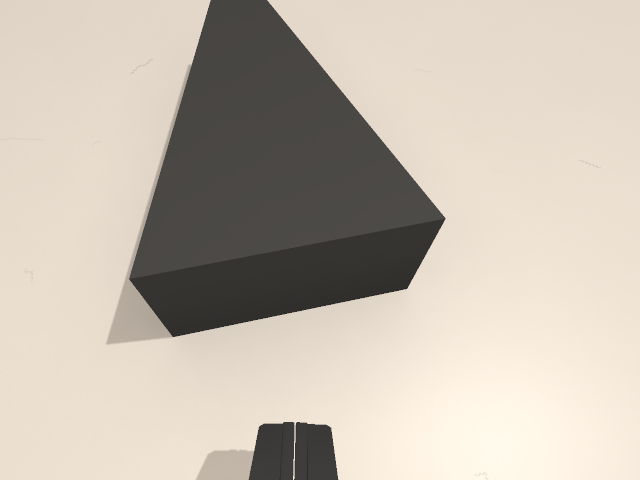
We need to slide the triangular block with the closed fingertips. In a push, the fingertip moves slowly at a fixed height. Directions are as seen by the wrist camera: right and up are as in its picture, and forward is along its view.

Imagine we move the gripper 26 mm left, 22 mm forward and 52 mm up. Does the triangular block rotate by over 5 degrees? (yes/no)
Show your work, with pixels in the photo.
The push goes from (294, 436) to (186, 182).
In the photo, it goes mostly up.
The center of mass is at (270, 180). Projected to the push's height, it's at (268, 154).
The push's line passes left of the center of mass.
Pushing up, left of the center of mass, turns it clockwise.
Answer: yes

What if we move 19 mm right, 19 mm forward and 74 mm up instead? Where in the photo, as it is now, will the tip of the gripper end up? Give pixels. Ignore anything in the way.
(382, 82)

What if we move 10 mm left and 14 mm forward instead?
(254, 414)

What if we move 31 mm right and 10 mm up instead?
(453, 385)
